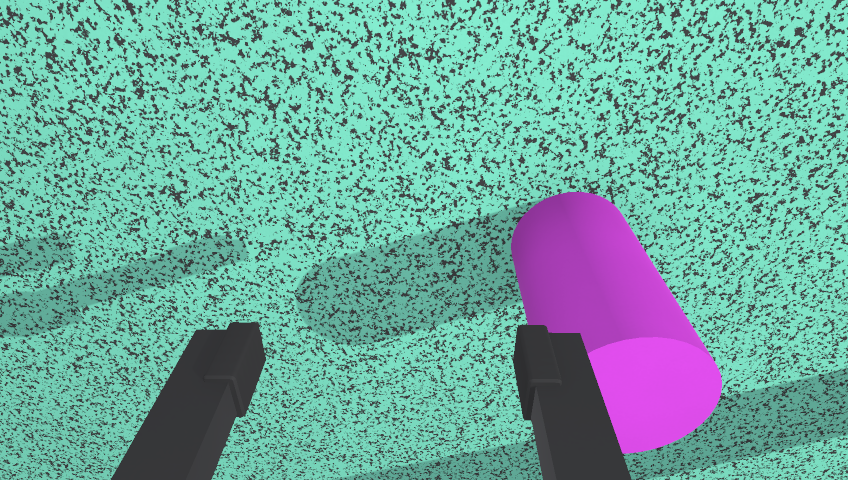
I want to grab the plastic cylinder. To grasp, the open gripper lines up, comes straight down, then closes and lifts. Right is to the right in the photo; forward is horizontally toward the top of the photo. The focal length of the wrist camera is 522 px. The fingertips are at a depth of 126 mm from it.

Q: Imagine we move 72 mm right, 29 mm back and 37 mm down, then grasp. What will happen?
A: It's held firmly, and lifts cleanly.

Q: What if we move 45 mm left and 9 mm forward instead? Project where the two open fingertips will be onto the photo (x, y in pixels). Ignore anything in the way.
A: (67, 310) and (326, 313)

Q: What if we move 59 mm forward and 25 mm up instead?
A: (148, 155) and (575, 158)
